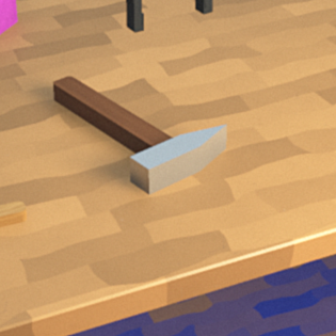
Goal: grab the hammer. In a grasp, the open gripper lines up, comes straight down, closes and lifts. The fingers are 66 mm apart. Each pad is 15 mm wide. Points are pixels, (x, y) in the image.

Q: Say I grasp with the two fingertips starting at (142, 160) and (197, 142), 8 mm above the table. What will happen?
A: It's held firmly, and lifts cleanly.
